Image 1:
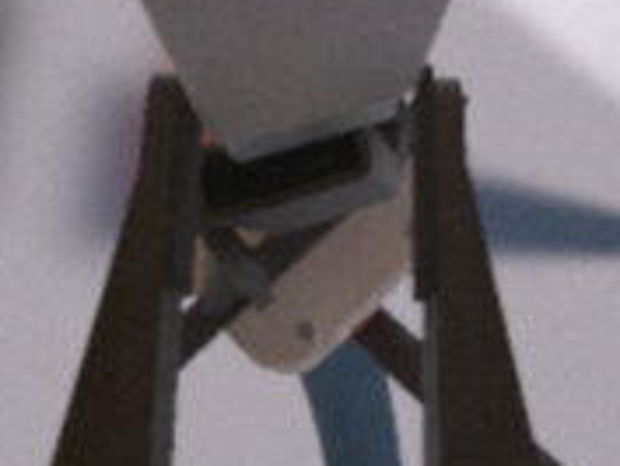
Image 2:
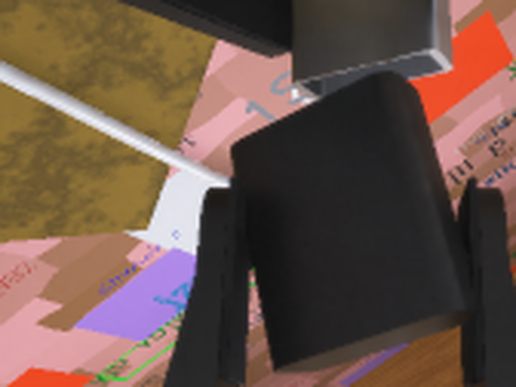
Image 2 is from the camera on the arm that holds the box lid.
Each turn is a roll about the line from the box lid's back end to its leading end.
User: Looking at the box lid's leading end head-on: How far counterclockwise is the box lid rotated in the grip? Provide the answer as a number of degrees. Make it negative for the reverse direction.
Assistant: -28

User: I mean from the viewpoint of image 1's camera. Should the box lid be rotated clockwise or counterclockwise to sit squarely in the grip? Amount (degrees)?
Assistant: counterclockwise, 28°
